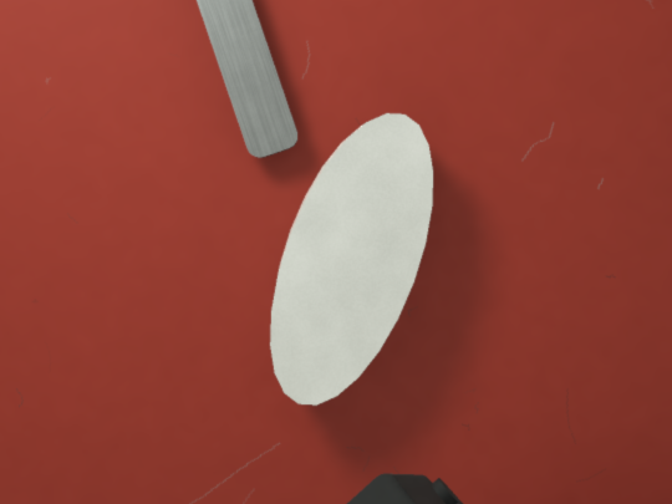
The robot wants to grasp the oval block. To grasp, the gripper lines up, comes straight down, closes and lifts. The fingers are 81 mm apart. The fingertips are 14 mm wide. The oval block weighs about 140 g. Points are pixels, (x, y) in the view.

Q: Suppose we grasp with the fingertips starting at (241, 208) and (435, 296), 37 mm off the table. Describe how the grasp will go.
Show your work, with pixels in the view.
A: Way in: clear.
Between the pads: nothing. They close 5 mm short of it.
Answer: The fingers miss it, and close on air.
